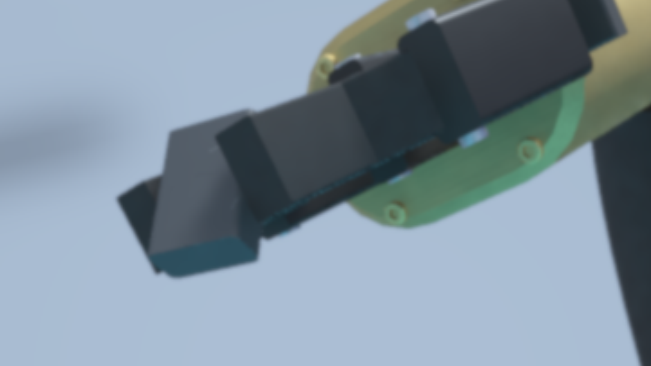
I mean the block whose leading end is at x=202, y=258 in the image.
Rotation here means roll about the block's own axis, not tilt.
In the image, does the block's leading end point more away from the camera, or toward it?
toward

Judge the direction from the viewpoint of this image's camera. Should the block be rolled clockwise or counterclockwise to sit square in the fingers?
counterclockwise

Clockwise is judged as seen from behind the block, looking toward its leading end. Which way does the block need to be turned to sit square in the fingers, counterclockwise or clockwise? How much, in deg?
clockwise, 17°
